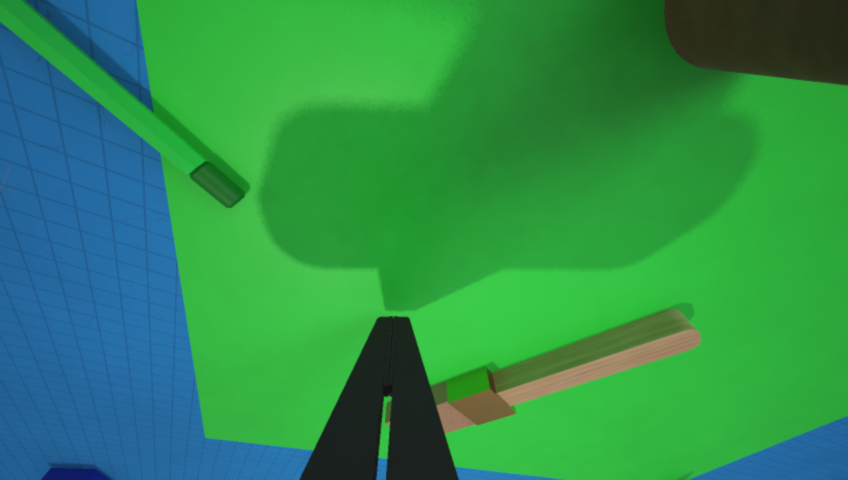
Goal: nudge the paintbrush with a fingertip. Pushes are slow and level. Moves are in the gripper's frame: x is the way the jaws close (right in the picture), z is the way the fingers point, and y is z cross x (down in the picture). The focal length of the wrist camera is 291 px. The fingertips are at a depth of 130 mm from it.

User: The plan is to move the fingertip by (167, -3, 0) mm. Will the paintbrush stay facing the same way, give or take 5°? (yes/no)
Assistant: yes
